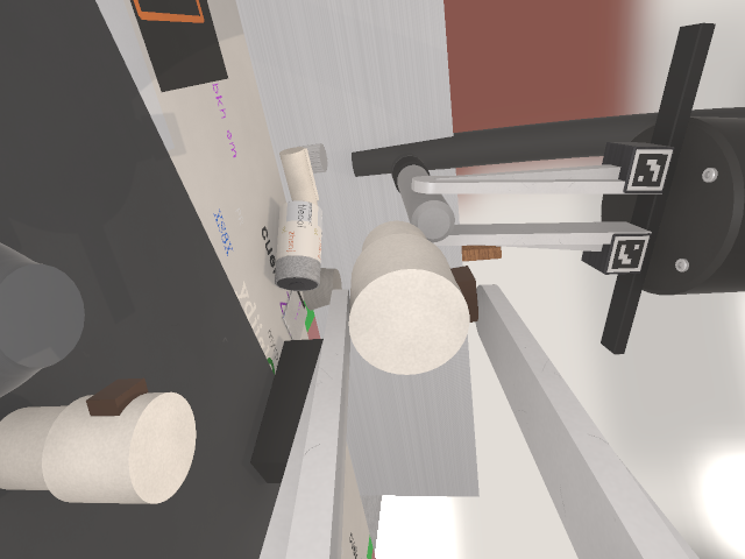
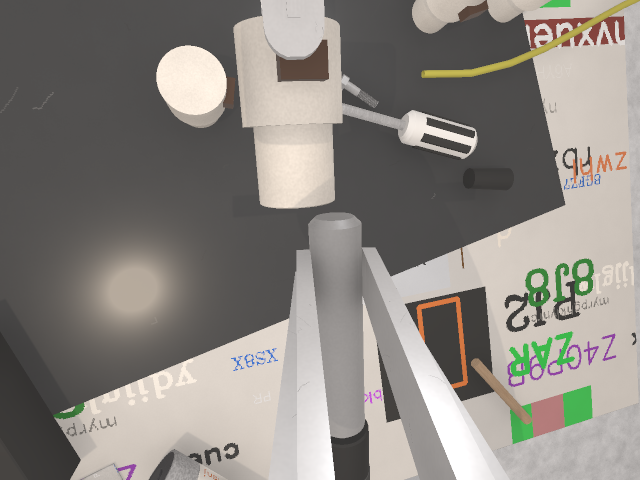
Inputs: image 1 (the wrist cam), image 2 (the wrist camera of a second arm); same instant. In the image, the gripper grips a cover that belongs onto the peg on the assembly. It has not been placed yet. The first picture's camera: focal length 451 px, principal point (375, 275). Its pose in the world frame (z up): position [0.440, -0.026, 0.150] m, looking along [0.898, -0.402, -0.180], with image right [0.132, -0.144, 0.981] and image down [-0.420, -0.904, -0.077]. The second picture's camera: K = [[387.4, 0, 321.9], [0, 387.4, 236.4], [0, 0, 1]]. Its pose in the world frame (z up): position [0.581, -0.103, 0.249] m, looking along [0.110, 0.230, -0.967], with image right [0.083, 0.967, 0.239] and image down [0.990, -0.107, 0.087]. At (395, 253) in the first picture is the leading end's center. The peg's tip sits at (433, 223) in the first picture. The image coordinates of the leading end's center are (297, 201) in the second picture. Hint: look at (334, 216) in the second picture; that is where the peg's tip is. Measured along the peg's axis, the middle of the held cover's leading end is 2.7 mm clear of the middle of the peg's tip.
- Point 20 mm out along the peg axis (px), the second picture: (331, 143)
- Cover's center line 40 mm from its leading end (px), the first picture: (406, 308)
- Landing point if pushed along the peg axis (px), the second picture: (298, 209)
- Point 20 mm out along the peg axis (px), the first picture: (443, 243)
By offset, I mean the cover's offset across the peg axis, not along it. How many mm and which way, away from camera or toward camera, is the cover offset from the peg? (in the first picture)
4.9 mm away from the camera.
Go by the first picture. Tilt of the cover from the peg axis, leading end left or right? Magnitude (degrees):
0 degrees
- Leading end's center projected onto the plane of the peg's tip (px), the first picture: (395, 250)
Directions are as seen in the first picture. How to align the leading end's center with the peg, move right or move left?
Right
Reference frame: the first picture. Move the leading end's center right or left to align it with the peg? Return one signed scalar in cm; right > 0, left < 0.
1.54
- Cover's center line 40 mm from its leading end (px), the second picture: (289, 62)
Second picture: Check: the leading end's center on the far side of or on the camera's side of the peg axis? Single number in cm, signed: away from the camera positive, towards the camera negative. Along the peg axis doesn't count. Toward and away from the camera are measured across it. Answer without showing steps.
1.22
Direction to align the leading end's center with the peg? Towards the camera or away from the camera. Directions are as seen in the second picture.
Towards
